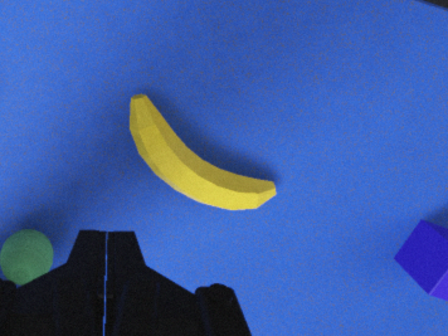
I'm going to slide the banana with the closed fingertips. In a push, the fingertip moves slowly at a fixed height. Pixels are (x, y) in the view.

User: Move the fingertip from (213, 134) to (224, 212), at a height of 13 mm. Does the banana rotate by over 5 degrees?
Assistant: Yes
